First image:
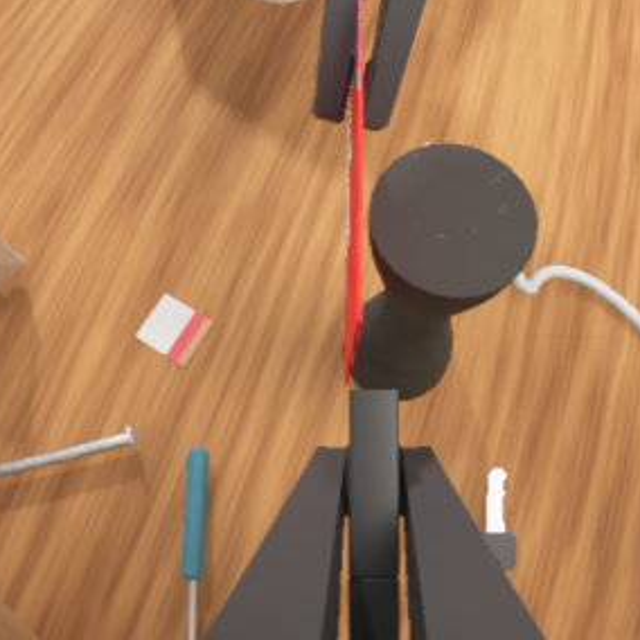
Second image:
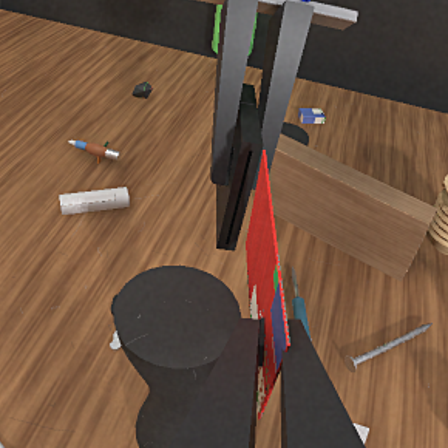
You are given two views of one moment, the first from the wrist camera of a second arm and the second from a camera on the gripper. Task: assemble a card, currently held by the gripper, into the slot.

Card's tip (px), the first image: (351, 359)
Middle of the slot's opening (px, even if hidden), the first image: (373, 409)
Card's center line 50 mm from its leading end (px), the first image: (353, 166)
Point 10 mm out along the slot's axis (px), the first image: (373, 367)
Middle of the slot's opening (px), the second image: (238, 200)
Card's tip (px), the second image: (254, 200)
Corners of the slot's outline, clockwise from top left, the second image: (248, 152), (252, 152), (228, 243), (225, 242)
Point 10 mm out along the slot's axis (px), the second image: (239, 215)
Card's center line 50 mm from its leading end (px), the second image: (263, 296)
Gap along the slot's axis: 10.1 mm
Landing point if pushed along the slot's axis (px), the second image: (253, 186)
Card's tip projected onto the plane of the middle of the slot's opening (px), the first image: (351, 404)
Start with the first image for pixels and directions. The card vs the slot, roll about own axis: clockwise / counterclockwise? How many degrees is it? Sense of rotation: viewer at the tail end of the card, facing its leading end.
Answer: Counterclockwise, 5°
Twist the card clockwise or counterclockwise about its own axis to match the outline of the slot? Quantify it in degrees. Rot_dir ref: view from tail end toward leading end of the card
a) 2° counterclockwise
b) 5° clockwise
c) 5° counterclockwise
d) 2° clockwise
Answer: b
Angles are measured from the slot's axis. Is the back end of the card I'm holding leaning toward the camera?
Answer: No.
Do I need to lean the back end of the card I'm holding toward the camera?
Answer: Yes.
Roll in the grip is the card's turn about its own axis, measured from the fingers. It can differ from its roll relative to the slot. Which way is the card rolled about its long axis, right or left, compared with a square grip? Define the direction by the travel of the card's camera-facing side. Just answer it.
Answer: Left
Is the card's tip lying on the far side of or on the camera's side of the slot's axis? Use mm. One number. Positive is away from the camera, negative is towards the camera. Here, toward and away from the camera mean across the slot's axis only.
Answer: -9.1
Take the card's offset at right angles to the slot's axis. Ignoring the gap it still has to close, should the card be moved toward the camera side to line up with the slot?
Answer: No
